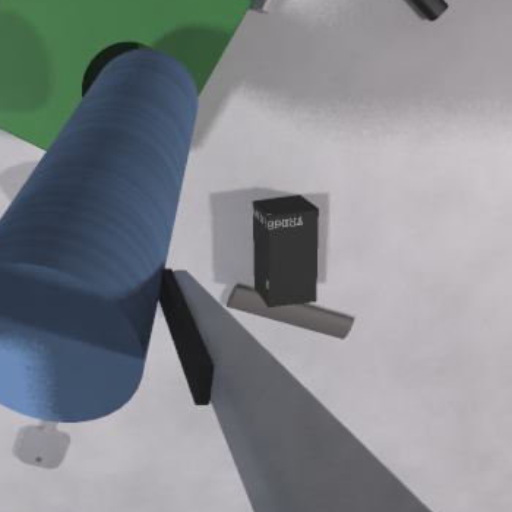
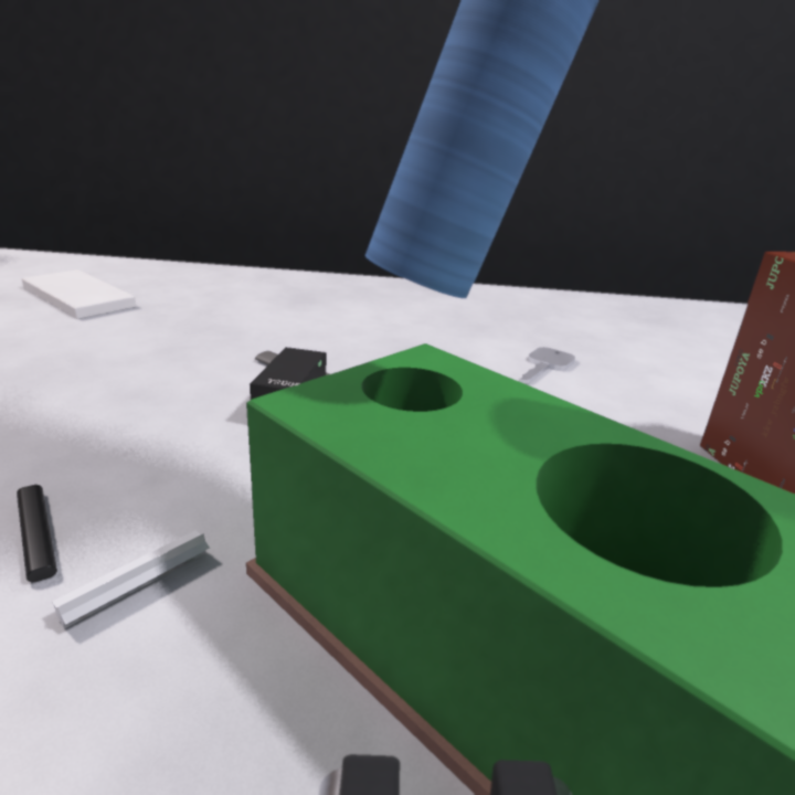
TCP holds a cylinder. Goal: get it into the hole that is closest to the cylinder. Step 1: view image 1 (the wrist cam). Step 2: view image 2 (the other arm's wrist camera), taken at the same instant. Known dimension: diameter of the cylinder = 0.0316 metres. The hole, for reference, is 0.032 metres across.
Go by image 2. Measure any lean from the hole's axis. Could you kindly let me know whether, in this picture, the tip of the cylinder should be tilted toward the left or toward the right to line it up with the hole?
The tip should be tilted toward the right.
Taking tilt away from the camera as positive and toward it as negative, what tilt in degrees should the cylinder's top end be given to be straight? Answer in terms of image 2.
-8°
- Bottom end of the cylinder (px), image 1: (144, 103)
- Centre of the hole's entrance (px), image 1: (126, 89)
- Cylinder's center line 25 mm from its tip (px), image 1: (130, 135)
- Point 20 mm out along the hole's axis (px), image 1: (133, 96)
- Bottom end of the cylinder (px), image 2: (416, 275)
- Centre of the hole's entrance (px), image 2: (412, 387)
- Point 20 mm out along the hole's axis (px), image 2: (417, 327)
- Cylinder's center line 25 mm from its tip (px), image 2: (451, 190)
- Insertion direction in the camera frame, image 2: [-0.06, 0.89, 0.46]
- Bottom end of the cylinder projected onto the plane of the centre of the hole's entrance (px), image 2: (408, 387)
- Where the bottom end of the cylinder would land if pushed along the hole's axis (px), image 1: (130, 89)
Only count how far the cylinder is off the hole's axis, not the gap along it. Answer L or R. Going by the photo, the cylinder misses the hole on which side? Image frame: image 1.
R
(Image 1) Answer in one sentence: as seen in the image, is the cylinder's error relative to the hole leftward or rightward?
Its error is rightward.
